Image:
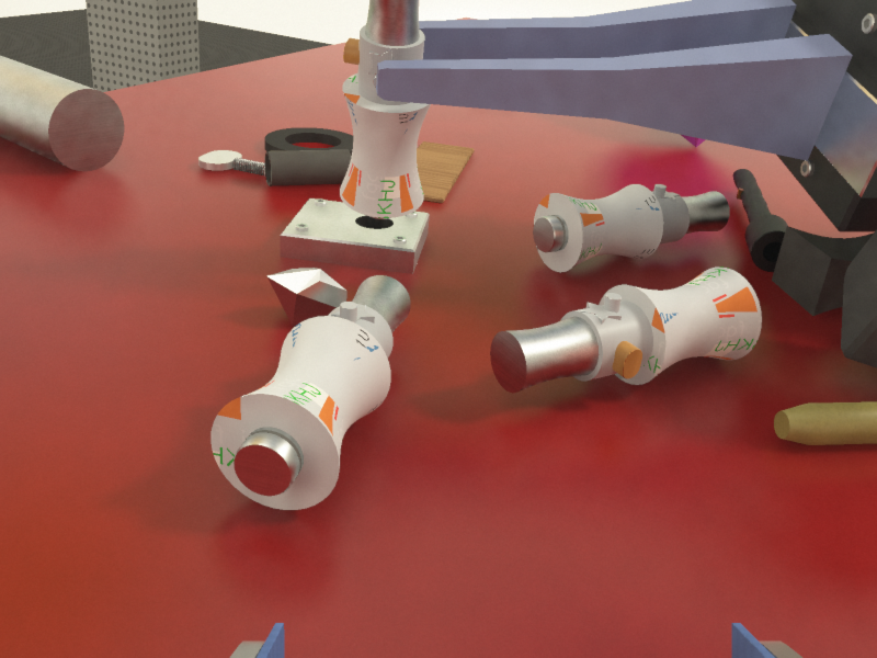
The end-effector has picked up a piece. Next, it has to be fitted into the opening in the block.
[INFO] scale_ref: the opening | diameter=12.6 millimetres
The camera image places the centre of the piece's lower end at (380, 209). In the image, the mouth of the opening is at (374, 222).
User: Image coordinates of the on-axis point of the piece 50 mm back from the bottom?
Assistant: (391, 51)
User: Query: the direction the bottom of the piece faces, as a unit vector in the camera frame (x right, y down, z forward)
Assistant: [-0.10, 0.74, 0.66]
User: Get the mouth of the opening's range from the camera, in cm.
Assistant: 28.8 cm
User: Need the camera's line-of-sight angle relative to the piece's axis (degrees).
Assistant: 56°
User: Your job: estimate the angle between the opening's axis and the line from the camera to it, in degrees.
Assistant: 70°
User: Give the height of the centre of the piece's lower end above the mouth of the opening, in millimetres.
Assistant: 11 mm
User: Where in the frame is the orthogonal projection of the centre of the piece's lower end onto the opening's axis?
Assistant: (376, 190)
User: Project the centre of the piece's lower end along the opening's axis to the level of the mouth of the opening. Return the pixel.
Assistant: (378, 242)
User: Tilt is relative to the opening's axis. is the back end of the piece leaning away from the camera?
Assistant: no
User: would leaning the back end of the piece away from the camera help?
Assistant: yes
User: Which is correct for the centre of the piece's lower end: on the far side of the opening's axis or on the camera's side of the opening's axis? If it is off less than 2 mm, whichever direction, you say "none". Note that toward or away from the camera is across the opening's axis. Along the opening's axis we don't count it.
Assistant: camera's side
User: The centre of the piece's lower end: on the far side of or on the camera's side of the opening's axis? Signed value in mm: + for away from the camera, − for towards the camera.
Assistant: -17
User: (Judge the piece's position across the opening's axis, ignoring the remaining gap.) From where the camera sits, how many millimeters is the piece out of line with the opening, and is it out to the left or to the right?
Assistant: 2 mm, to the right
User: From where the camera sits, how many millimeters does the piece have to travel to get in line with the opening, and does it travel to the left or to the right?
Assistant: 2 mm, to the left
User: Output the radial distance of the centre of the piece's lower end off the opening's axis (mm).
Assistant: 17 mm
